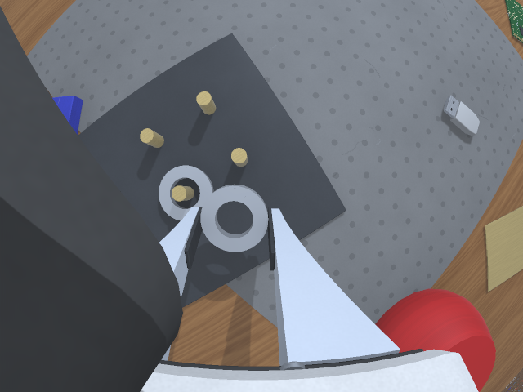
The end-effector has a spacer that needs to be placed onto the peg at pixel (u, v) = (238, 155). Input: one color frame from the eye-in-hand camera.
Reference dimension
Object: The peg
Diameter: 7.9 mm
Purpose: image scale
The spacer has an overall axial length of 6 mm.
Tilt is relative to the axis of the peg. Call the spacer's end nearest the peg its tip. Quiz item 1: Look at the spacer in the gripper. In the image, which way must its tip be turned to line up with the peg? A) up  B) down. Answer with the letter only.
B

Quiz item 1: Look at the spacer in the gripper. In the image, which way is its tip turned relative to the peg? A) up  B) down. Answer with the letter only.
A

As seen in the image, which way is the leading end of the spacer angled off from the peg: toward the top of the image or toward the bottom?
top

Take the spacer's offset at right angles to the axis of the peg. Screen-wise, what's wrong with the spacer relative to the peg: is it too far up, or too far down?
It's too far down on the screen.

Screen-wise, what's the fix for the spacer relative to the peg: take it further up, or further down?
Take it further up on the screen.

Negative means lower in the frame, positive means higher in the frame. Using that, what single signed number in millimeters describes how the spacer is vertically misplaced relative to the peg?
-29.9 mm

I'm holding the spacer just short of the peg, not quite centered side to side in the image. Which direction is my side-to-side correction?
Rightward.

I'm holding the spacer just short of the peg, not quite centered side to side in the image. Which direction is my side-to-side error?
Leftward.
